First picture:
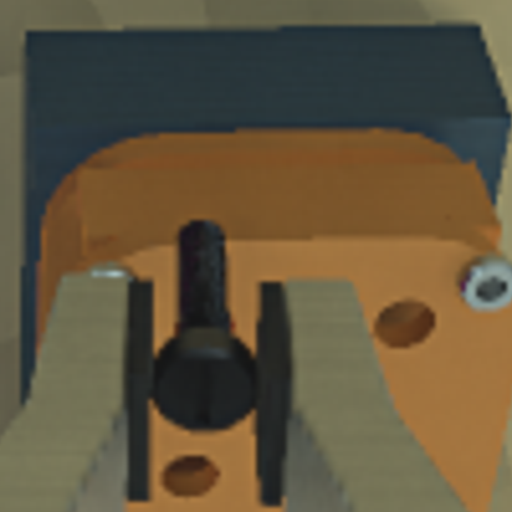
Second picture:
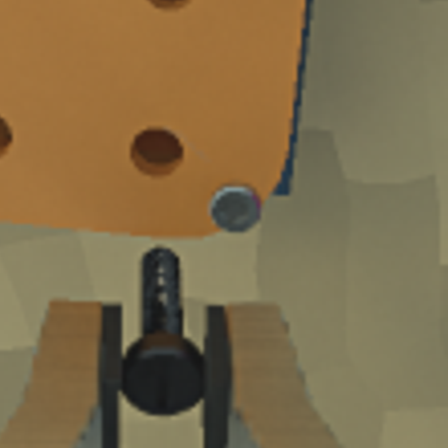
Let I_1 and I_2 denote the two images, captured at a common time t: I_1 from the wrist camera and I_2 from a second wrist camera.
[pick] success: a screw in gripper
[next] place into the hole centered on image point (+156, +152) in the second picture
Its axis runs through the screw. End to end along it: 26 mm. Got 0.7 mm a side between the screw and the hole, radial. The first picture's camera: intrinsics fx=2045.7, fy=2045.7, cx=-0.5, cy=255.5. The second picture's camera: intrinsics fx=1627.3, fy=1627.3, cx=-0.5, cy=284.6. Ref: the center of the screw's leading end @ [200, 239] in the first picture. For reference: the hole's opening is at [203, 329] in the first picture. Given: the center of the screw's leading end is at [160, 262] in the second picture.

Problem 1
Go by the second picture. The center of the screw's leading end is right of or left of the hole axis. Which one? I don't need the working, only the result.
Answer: right
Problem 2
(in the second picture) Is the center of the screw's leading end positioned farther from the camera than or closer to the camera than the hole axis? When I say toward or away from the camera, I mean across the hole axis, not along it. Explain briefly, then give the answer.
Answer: The second picture: tip at [160, 262], hole at [156, 152]
The first picture: tip at [200, 239], hole at [203, 329]
Let g be the gap along the axis, d the offset away from the second picture's camera, and s the offset to the right in the second picture
s ≈ 3.7 mm
In the second picture it looks 13.0 mm out along the axis: 0.39 g + 0.92 d - 0.02 s = 13.0
In the first picture it looks -8.8 mm out along the axis: 0.65 g - 0.71 d - 0.28 s = -8.8
Solving: g = 2.4 mm, d = 13.2 mm
So: farther
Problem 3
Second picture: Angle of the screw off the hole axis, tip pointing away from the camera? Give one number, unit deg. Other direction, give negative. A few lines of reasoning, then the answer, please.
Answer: If it were straight, the screw would be seen about 27° from end-on
It's seen about 32° from end-on
Its back end leans 32 - 27 = 5° farther from the camera, so its tip points closer to the camera
So: -5
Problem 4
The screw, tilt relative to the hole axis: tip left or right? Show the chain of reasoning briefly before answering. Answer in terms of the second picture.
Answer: Tip at [160, 262]
20 mm back along its center line: [162, 354]
If it were straight, that would be at [142, 339]
The difference has a component of 23.6 px right
At about 8.85 px/mm, that's 23.6 / 8.85 = 2.7 mm
Its back end leans asin(2.7 / 20) = 8° that way, so its tip points left
So: left
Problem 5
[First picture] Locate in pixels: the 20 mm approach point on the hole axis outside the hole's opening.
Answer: [231, 461]
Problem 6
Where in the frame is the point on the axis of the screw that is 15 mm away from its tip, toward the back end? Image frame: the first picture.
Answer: [203, 324]
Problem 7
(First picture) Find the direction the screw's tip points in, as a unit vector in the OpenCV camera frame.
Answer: [0.07, -0.53, 0.84]
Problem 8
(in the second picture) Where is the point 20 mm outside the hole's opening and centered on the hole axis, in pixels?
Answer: [138, 220]
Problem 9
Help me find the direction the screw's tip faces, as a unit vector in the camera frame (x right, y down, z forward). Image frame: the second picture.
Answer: [0.07, -0.53, 0.84]
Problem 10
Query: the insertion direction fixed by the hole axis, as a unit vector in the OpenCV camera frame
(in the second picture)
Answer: [0.19, -0.45, 0.87]
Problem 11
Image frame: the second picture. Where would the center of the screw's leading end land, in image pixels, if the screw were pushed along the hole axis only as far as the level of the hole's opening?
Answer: [162, 254]
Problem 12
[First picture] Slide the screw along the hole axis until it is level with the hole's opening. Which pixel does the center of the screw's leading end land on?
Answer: [197, 224]
